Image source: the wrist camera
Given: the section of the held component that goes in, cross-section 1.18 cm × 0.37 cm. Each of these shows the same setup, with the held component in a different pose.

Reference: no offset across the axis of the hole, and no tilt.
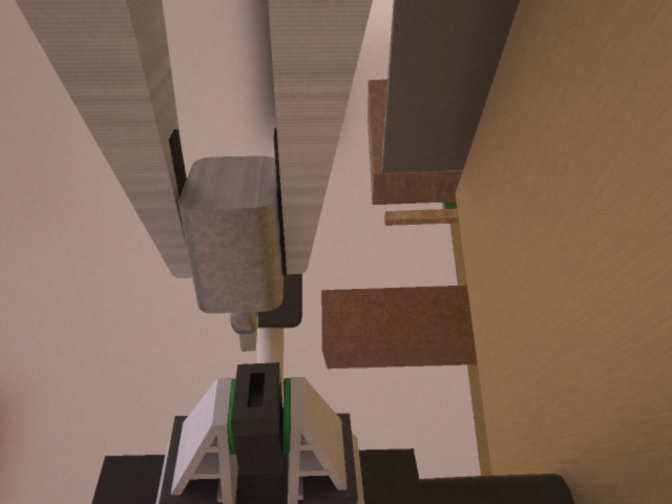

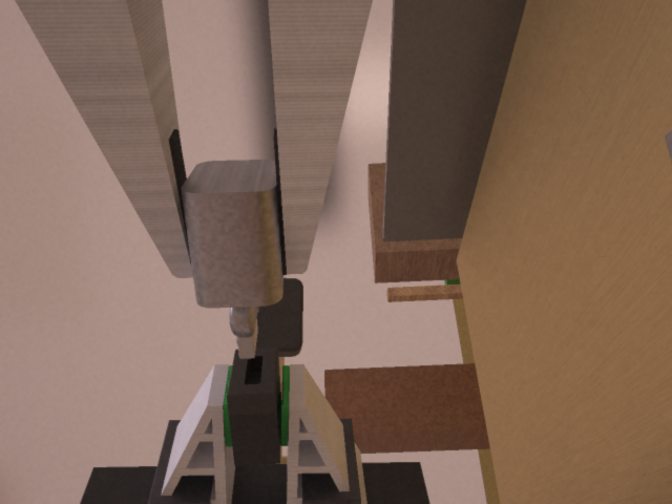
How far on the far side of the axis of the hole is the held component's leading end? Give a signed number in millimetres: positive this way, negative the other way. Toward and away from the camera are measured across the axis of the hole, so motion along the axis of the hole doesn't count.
-5.4
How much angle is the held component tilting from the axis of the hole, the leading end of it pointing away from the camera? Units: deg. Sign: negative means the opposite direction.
0.0
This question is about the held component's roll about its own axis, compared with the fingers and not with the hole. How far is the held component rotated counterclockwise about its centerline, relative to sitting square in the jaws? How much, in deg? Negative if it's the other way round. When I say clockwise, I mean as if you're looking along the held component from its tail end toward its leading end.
0.0
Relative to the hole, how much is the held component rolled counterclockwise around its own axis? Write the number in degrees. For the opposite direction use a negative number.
0.0
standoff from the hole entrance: 11.7 mm

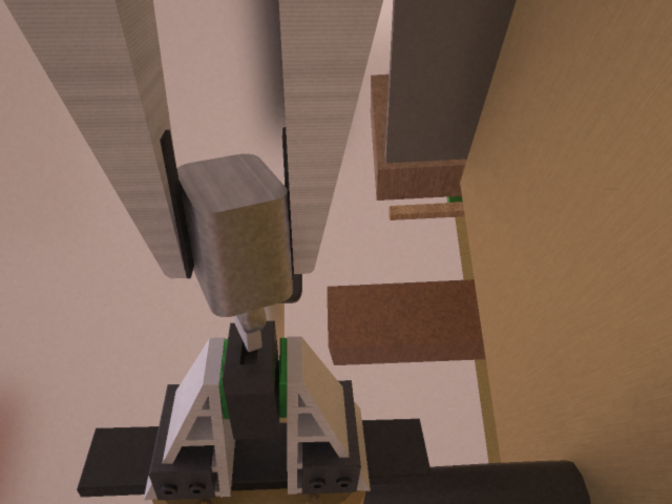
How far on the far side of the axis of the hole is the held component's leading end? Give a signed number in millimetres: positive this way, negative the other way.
0.1
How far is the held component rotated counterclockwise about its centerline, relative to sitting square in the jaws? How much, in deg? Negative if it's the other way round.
22.0
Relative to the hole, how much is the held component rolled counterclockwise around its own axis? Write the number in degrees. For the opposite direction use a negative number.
22.0
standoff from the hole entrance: 3.8 mm

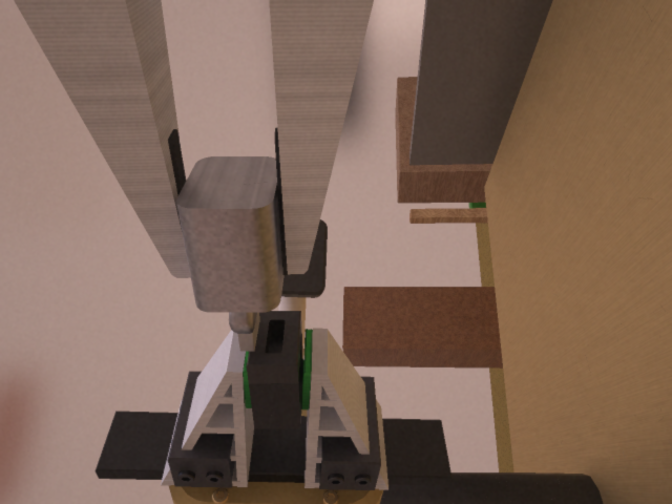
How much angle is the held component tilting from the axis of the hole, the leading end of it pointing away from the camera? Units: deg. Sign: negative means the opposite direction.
0.0
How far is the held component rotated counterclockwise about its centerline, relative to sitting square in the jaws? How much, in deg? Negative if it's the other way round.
-3.7
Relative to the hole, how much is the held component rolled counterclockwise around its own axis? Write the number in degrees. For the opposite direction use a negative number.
-0.6
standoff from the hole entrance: 0.1 mm

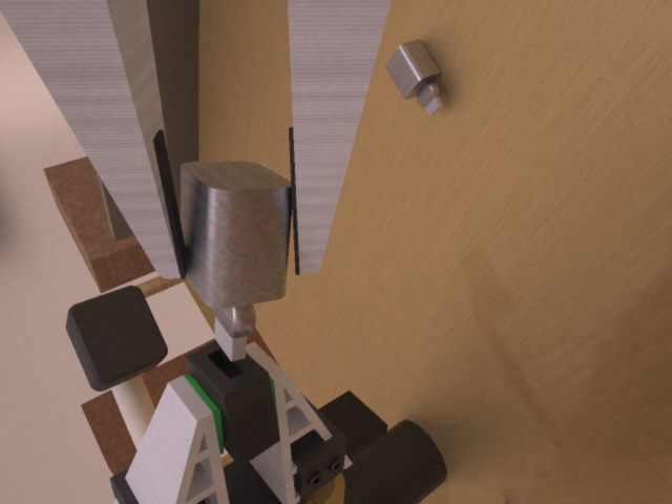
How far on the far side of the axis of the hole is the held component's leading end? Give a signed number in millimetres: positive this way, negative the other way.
0.8
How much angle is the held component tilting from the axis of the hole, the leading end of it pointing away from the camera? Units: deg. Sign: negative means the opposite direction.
-4.2
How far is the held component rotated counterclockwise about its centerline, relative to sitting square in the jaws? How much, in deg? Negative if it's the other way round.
28.1
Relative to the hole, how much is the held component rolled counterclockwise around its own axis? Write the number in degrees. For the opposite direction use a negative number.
-8.3
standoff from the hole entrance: 3.5 mm

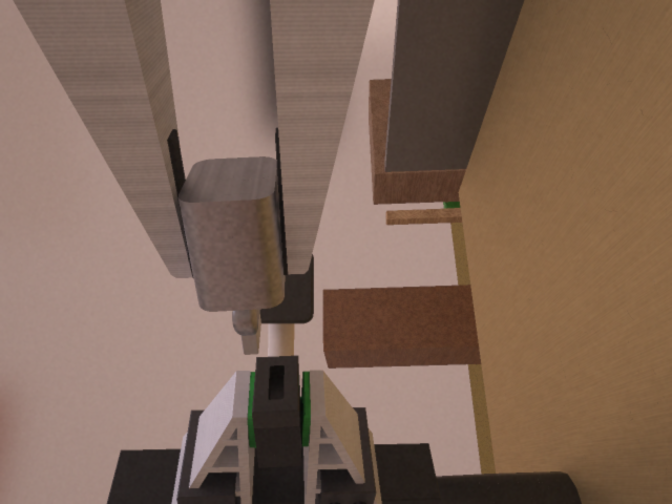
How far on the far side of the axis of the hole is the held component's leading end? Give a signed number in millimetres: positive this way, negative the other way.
-1.5
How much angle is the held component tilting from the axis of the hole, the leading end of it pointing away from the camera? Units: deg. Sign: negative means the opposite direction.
-4.3
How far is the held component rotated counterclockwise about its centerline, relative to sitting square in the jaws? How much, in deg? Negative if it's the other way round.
-0.1
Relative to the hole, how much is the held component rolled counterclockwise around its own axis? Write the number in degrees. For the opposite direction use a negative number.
0.0
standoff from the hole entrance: 18.1 mm

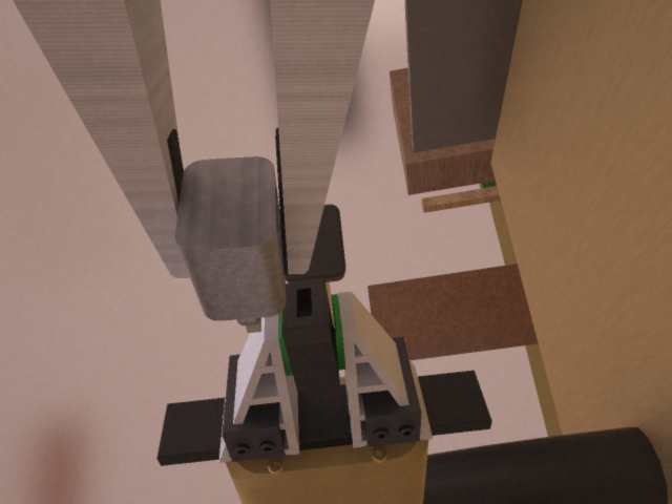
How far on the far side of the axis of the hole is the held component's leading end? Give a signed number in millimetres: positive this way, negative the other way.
-2.1
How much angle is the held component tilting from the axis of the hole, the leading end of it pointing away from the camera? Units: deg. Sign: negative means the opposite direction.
20.2
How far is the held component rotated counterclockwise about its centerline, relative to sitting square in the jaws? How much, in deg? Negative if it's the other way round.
1.6
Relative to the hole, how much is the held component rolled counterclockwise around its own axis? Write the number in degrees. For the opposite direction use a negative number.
0.0
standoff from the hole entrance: 2.2 mm

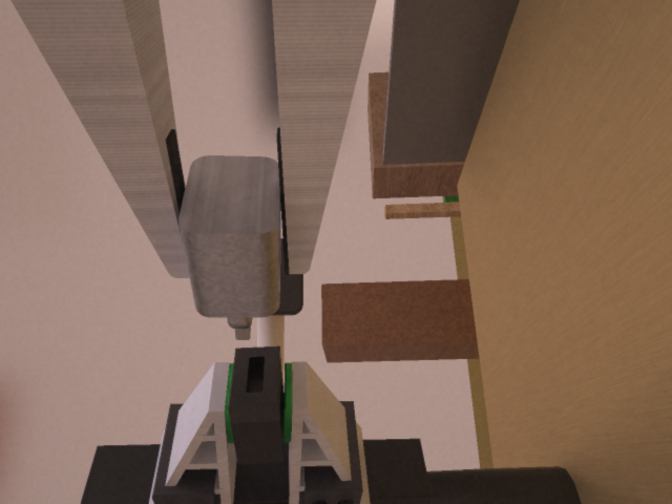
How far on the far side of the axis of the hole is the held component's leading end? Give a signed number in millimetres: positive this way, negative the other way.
8.5
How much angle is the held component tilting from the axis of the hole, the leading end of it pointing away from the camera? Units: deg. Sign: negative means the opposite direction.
11.8
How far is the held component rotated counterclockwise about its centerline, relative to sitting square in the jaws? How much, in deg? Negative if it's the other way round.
-0.3
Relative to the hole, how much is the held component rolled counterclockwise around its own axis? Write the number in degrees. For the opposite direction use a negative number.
0.0
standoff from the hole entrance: 10.8 mm
